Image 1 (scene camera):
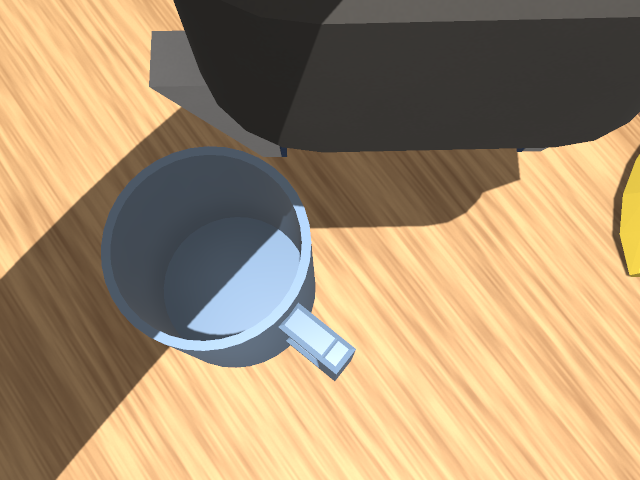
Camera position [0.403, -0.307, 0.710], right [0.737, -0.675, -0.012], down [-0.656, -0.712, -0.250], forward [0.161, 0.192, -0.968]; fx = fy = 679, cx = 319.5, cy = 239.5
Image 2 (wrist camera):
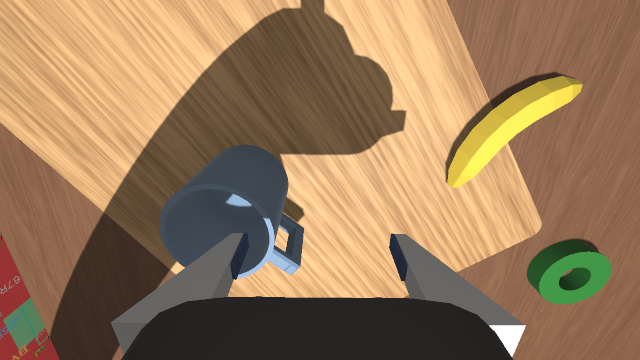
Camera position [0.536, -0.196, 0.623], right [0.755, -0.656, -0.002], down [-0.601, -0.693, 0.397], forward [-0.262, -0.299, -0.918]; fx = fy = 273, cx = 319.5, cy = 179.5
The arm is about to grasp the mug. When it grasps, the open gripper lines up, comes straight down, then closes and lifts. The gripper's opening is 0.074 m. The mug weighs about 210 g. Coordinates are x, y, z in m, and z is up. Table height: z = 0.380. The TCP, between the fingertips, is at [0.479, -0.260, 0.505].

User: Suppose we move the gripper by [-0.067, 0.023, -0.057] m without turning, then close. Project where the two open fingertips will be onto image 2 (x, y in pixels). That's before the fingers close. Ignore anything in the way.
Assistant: [183, 224] and [281, 224]

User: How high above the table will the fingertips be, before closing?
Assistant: 0.068 m

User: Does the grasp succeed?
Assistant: No.

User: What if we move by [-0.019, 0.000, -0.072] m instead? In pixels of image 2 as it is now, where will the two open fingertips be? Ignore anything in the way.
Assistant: [254, 197] and [348, 198]

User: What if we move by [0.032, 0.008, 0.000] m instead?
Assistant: [281, 193] and [433, 194]

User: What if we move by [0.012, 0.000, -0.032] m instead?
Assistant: [274, 198] and [393, 199]

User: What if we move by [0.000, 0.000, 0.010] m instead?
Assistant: [244, 251] and [395, 252]

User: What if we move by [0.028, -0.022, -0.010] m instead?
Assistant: [315, 226] and [448, 227]

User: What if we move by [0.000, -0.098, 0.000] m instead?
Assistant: [362, 337] and [479, 337]

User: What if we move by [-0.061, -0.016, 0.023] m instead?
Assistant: [179, 349] and [321, 350]

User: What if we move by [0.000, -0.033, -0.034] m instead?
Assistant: [296, 239] and [406, 240]
